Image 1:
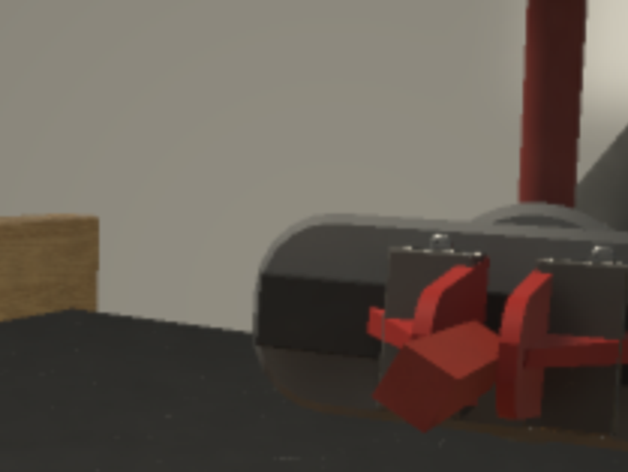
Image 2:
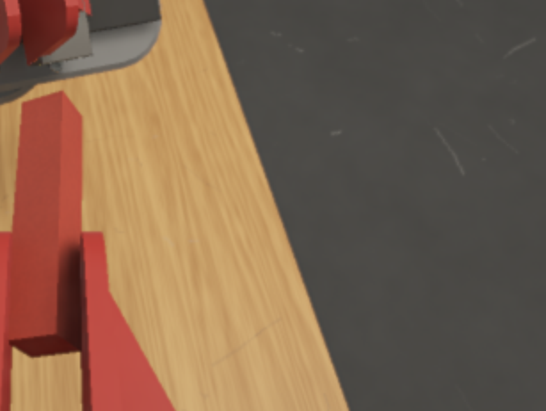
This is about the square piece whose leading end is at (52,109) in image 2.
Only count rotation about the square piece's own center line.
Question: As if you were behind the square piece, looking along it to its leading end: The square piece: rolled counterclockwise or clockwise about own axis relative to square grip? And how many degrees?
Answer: 27° counterclockwise

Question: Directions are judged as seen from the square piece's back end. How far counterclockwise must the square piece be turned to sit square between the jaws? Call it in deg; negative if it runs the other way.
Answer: -27

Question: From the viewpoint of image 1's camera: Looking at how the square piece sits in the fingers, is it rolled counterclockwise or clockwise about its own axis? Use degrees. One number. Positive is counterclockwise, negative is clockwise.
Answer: -27
